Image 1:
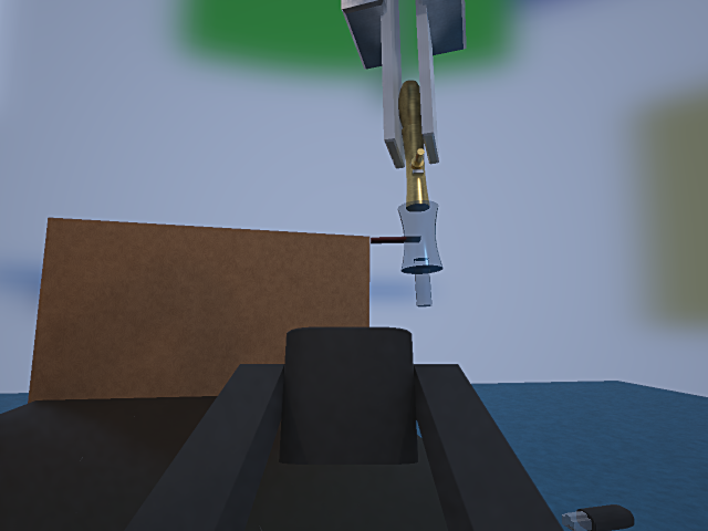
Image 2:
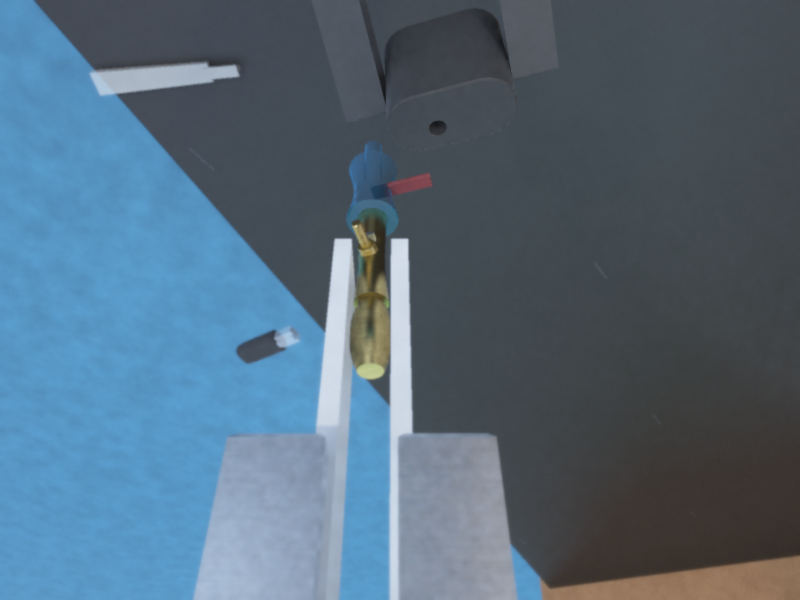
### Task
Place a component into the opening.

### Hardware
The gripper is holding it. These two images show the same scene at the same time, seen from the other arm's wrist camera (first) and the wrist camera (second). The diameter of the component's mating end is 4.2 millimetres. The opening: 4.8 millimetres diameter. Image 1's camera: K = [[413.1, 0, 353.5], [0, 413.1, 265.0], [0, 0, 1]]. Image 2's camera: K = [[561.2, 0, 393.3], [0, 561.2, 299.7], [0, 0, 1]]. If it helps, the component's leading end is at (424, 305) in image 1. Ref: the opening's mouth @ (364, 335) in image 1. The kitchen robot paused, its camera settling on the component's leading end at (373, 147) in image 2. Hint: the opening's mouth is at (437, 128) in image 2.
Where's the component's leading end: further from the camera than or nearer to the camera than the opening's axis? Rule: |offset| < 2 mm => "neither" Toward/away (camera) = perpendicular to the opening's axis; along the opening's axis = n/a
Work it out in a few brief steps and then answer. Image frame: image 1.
Image 1: leading end at (424, 305), opening at (364, 335)
Image 2: leading end at (373, 147), opening at (437, 128)
Let g be the gap along the axis, d the offset away from image 1's camera, and s the offset to the right in image 1
s ≈ 16.7 mm
In image 1 it looks 7.8 mm out along the axis: 0.98 g - 0.2 d + 0.01 s = 7.8
In image 2 it looks 2.5 mm out along the axis: 0.64 g + 0.77 d + 0.02 s = 2.5
Solving: g = 7.2 mm, d = -3.1 mm
=> Nearer
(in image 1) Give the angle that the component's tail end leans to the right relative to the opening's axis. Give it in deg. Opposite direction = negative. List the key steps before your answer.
Leading end at (424, 305)
50 mm back along its center line: (413, 139)
If it were straight, that would be at (414, 152)
The difference has a component of 2.2 px to the left
At about 3.29 px/mm, that's 2.2 / 3.29 = 0.7 mm
Its tail end leans asin(0.7 / 50) = 1° that way, so its leading end points to the right
=> -1
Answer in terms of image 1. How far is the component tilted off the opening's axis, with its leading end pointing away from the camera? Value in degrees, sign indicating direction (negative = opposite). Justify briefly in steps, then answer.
Leading end at (424, 305)
50 mm back along its center line: (413, 139)
If it were straight, that would be at (414, 152)
The difference has a component of 13.8 px nearer to the camera
At about 2.03 px/mm, that's 13.8 / 2.03 = 6.8 mm
Its tail end leans asin(6.8 / 50) = 8° that way, so its leading end points further from the camera
=> 8
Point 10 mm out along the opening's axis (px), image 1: (363, 300)
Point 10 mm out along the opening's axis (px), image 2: (440, 154)
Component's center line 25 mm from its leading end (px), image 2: (372, 210)
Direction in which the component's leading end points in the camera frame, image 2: [-0.02, -0.75, 0.66]
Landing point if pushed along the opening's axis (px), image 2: (373, 129)
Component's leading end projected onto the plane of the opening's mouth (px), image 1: (425, 331)
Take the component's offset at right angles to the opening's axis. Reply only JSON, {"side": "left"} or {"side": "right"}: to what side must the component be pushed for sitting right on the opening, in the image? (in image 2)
{"side": "right"}
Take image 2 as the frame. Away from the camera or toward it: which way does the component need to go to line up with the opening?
away
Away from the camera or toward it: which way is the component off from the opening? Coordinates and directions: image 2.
toward
